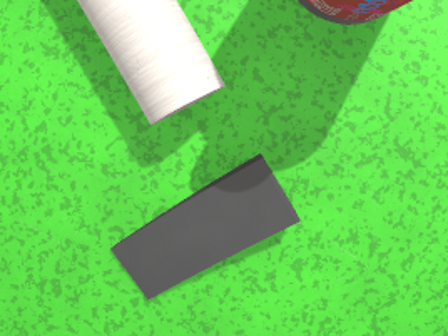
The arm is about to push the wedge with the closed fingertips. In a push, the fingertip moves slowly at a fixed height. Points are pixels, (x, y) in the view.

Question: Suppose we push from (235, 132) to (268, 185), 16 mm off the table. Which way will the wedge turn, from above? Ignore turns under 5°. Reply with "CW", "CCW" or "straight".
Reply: CW
